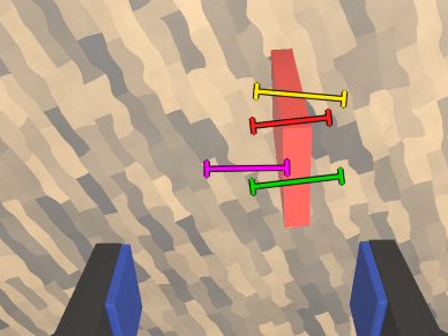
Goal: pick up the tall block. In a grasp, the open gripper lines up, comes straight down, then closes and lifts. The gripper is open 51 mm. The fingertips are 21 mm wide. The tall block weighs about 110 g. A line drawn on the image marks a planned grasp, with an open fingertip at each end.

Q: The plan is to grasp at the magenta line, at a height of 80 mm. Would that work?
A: No.
